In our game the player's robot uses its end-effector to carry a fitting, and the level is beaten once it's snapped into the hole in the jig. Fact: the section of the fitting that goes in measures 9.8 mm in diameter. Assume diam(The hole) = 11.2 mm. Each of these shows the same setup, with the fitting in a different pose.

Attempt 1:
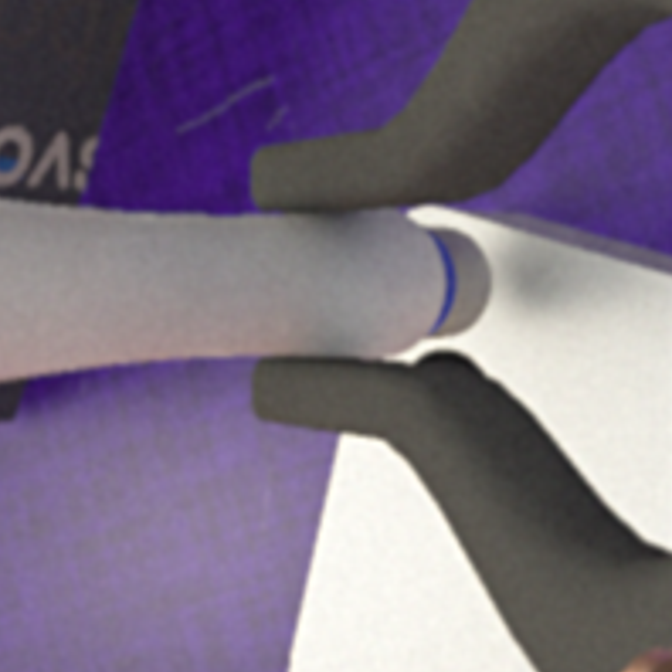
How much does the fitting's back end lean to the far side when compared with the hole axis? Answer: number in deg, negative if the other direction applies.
-6
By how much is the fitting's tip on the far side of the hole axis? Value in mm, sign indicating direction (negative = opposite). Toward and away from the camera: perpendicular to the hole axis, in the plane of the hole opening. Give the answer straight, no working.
-5
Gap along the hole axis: 6 mm

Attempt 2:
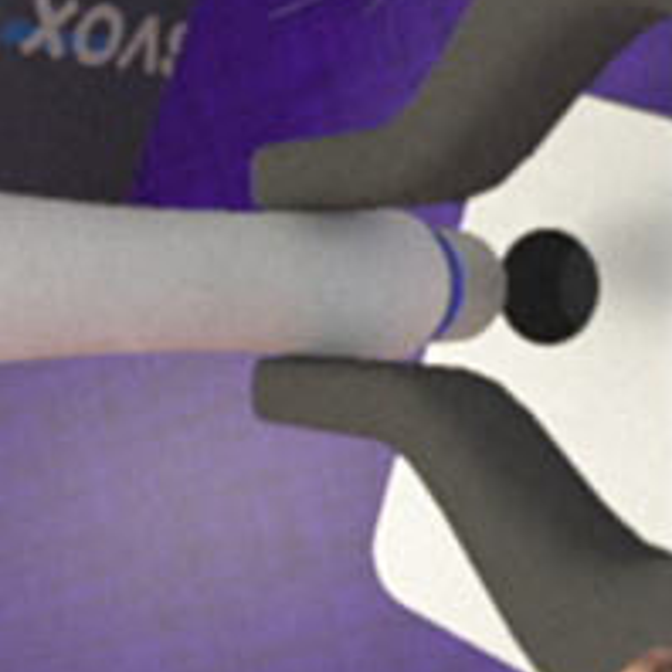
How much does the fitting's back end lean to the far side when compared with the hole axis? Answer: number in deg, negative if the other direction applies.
-2
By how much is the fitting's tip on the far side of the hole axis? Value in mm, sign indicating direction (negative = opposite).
2
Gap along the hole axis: 11 mm

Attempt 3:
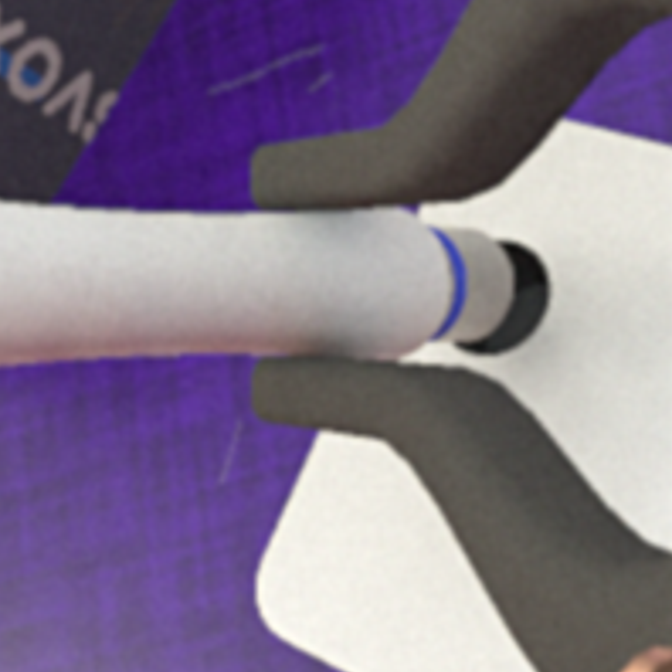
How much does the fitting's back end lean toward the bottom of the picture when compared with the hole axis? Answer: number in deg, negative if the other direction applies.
17
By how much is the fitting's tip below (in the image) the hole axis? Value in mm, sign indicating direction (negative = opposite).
0
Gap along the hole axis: 5 mm

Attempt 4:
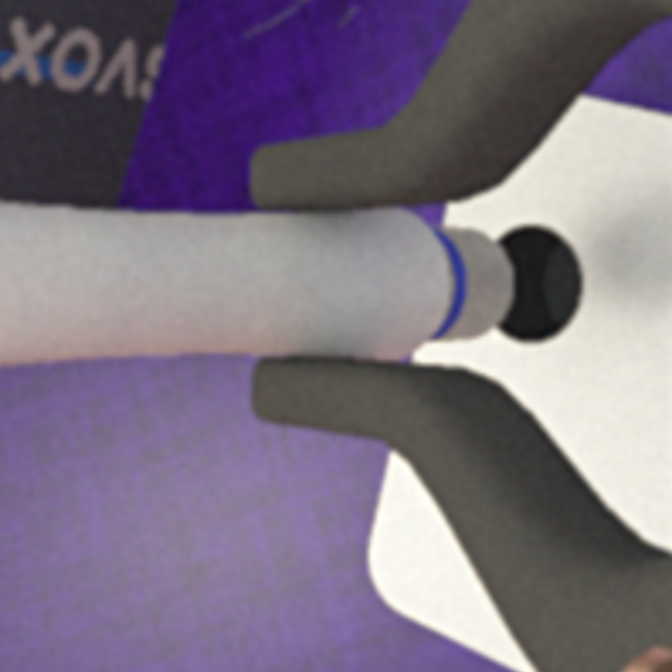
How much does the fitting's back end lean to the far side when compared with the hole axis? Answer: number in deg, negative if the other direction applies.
0
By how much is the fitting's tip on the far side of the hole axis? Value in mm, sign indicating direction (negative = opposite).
0
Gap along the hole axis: 10 mm

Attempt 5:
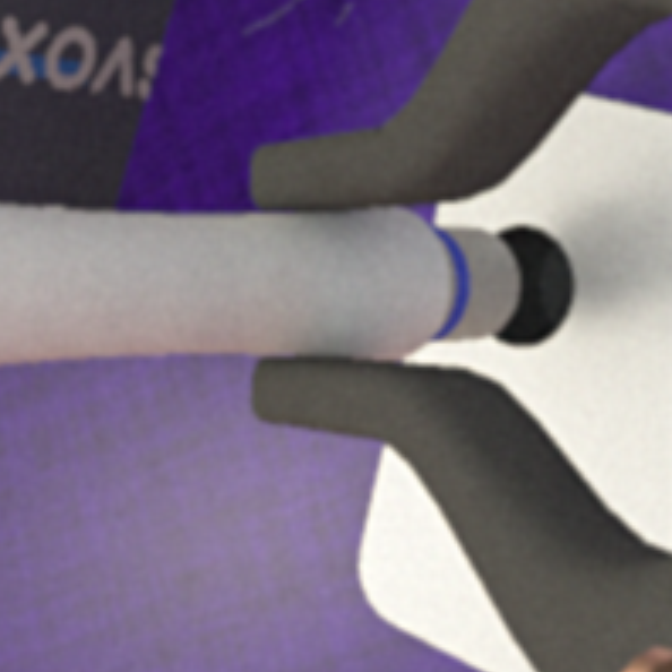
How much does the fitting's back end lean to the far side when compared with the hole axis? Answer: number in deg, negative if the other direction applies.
1
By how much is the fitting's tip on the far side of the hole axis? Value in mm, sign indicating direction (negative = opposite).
0
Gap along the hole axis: 7 mm

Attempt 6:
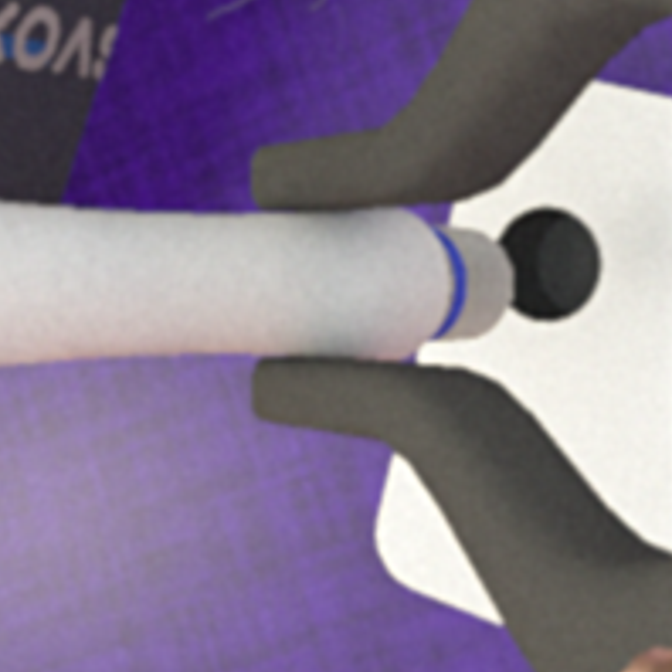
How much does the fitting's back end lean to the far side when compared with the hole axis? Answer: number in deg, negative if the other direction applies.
9
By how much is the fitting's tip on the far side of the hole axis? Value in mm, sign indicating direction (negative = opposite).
1
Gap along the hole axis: 15 mm

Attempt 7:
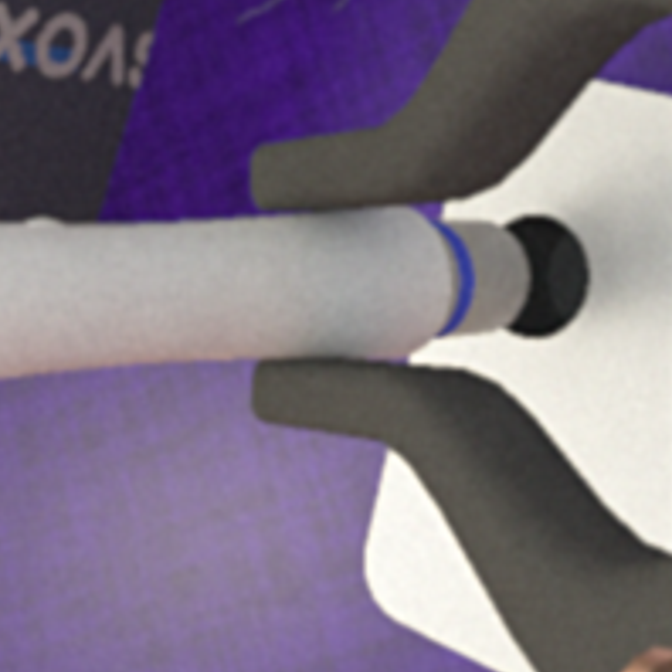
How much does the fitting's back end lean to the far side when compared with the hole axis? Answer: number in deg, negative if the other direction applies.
5
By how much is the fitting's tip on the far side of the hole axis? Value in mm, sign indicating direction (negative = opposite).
1
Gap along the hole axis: 5 mm

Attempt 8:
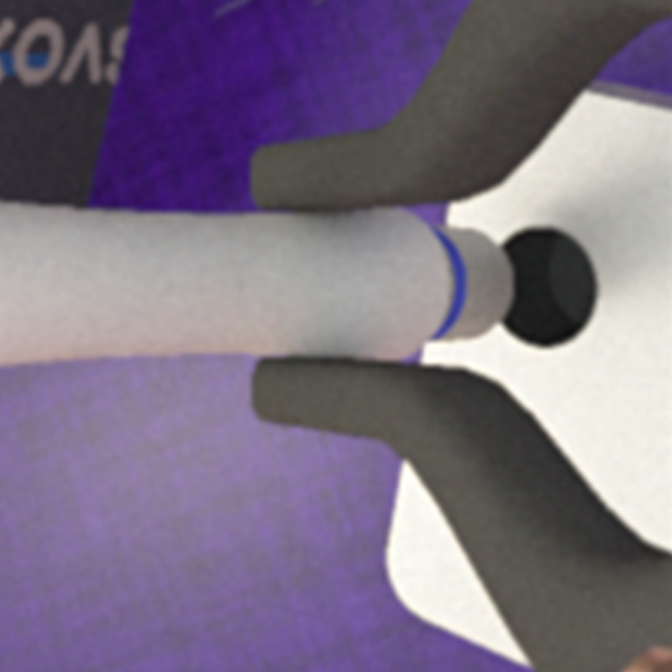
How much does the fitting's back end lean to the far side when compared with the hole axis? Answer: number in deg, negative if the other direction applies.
1
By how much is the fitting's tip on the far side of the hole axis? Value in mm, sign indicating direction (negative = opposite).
3
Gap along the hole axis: 7 mm
